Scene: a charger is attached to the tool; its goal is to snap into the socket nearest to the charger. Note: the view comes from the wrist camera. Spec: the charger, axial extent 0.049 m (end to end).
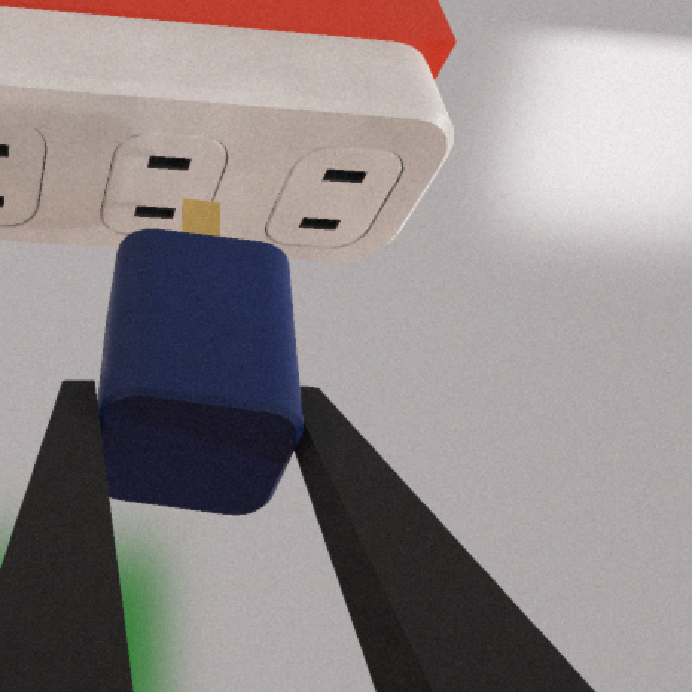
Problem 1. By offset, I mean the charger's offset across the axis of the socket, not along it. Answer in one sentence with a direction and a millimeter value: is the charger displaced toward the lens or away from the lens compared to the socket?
It is displaced 1.6 mm toward the lens.
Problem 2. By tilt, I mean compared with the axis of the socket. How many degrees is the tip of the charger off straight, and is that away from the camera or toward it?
8.0°, away from the camera
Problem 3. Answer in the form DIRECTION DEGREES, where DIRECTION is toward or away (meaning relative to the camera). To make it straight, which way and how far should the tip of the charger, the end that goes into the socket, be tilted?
toward 8.0
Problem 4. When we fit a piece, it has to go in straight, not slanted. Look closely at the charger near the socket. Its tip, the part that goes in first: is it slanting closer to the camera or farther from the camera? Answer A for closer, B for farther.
B
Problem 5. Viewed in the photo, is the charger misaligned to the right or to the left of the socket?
Right
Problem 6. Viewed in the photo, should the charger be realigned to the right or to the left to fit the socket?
Left
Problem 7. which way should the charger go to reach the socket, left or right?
left
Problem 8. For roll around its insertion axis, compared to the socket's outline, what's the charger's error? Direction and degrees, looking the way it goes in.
Counterclockwise 3.3°
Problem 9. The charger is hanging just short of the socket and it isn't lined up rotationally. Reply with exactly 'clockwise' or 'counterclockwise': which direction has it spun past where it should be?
counterclockwise
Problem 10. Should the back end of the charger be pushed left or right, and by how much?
Right, 6.1°
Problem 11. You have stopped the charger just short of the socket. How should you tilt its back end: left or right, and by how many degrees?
Right, 6.1°
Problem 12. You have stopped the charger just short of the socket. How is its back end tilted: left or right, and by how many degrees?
Left, 6.1°
